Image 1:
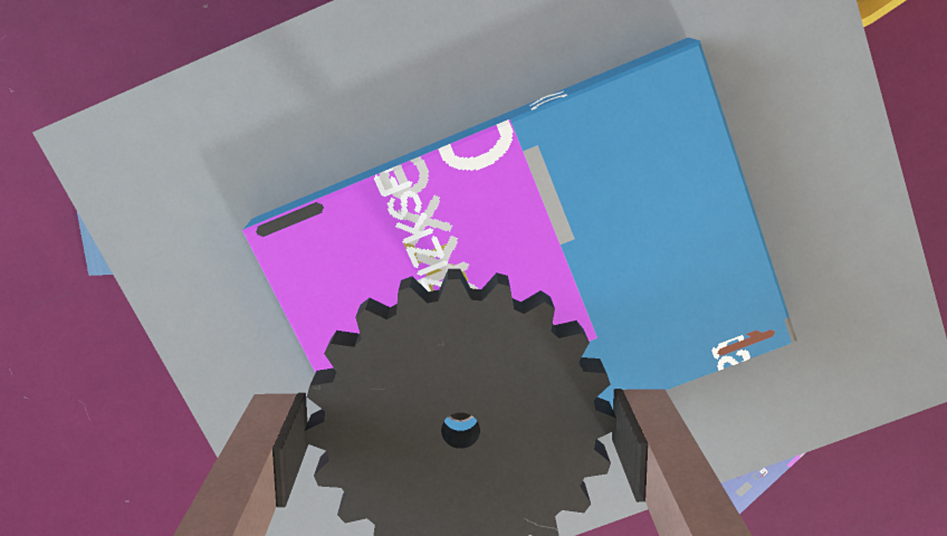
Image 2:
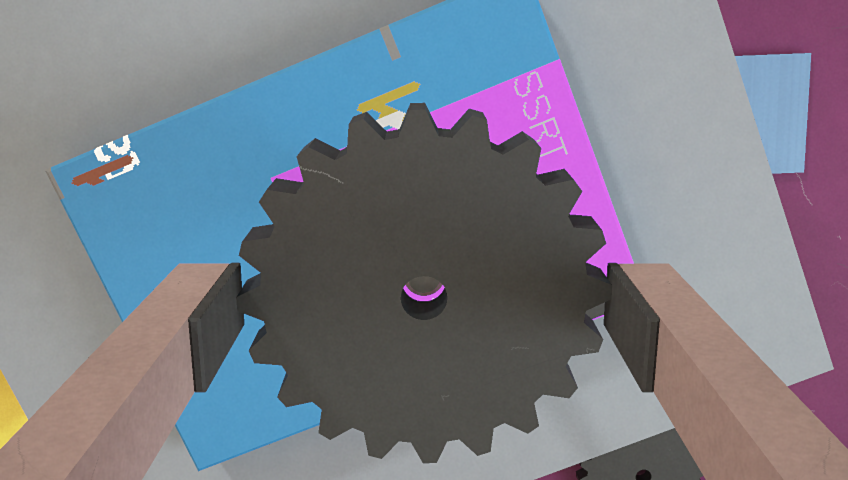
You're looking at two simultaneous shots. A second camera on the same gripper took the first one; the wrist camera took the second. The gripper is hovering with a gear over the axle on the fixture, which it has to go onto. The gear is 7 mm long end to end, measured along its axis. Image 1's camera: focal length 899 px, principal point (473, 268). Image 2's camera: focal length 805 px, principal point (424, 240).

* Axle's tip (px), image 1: (460, 407)
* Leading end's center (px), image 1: (460, 413)
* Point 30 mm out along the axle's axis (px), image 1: (460, 504)
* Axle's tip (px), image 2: (424, 277)
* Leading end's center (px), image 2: (423, 280)
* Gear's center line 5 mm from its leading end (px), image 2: (423, 292)
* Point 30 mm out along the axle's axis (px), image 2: (424, 346)
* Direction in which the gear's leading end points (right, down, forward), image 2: [0.00, -0.29, 0.96]
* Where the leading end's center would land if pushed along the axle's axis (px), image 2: (423, 277)
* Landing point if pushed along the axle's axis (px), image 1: (460, 407)
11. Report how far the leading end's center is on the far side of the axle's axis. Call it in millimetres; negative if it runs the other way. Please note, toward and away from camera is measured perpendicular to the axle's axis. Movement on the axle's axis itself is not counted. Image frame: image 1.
0.0
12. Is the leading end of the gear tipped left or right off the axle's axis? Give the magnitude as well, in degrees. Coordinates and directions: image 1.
0 degrees
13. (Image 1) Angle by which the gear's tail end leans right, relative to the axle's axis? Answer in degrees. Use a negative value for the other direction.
0
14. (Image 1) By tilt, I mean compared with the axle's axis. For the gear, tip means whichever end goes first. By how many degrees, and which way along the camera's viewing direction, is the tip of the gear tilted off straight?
4° away from the camera
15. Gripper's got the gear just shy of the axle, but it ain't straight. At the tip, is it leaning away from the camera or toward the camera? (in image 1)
Away
